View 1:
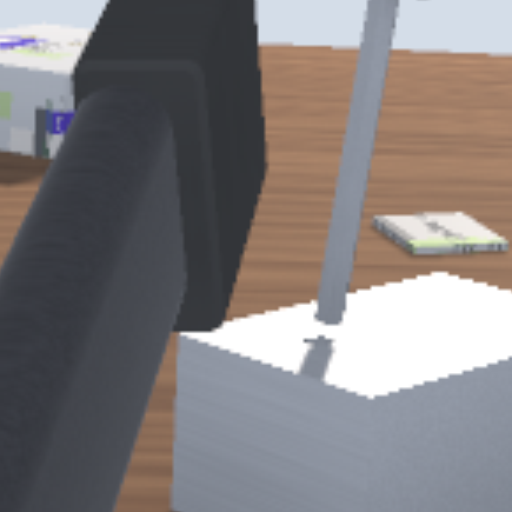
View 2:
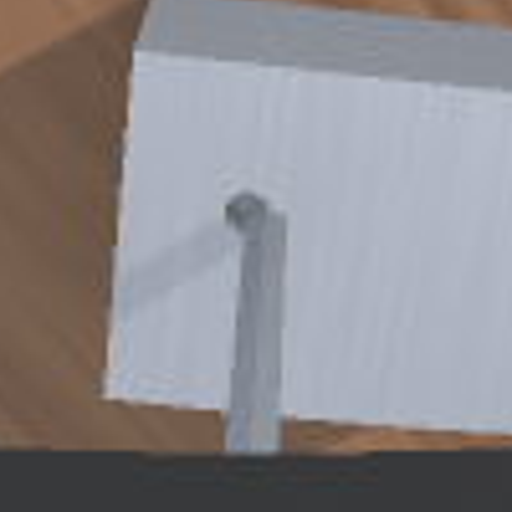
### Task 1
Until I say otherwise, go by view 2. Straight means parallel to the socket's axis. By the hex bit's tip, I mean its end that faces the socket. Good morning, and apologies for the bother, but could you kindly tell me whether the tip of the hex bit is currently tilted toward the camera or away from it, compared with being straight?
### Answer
Toward
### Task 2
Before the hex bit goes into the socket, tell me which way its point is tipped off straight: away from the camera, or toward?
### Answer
Toward
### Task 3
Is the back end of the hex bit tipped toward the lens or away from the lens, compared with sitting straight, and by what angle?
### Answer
Away from the lens, 10°
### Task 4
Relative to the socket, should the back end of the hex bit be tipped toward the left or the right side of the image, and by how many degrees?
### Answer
Toward the right side, 2 degrees
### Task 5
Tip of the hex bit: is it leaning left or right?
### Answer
Right.
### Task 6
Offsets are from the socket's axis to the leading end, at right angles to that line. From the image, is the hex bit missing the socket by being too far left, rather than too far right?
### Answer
No
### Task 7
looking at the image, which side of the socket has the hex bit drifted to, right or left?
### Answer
right
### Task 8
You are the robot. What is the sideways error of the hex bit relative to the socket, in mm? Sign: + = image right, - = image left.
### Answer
+2 mm
